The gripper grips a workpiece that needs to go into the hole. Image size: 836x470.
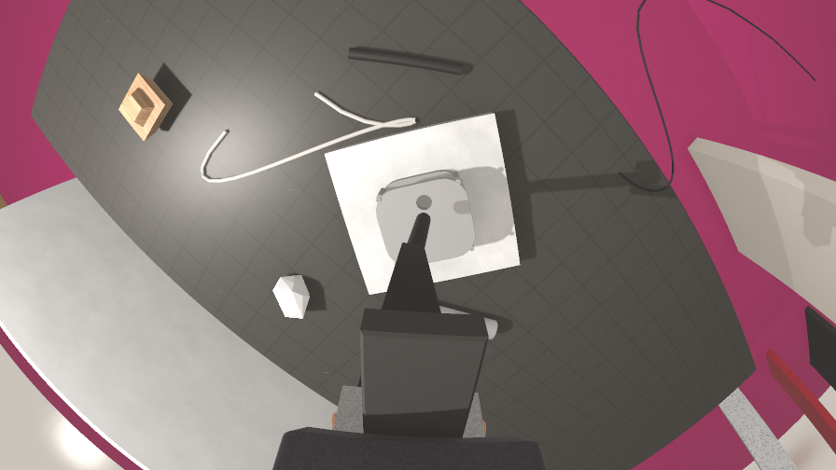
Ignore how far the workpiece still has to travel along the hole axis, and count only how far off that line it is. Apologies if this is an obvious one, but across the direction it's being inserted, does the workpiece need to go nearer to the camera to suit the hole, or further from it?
nearer
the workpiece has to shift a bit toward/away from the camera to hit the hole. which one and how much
toward, 5.5 mm
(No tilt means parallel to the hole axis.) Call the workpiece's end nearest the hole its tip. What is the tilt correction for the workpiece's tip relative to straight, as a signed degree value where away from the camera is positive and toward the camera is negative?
-3°
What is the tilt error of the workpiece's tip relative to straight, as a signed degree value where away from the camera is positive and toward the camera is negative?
+3°
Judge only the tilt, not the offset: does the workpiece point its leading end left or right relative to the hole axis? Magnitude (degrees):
3° right
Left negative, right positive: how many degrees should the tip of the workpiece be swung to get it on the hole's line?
-3°
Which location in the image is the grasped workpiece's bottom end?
(423, 219)
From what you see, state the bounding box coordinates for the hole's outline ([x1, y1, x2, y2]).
[416, 194, 431, 209]
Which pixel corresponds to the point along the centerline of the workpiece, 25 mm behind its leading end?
(420, 229)
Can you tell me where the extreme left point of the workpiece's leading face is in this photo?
(416, 219)
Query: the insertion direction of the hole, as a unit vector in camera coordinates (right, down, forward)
[0.04, -0.37, 0.93]
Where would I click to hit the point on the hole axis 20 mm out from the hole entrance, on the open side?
(423, 210)
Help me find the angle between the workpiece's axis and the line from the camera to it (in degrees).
16
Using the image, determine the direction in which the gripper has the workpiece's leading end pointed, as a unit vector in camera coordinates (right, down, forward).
[0.09, -0.31, 0.95]
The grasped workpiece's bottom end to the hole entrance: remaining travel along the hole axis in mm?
Can't tell exactly from this far: about 4 to 35 mm. A closer look would help.
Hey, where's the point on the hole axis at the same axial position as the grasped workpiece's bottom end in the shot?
(423, 212)
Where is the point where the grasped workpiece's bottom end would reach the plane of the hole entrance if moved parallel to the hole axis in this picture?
(424, 209)
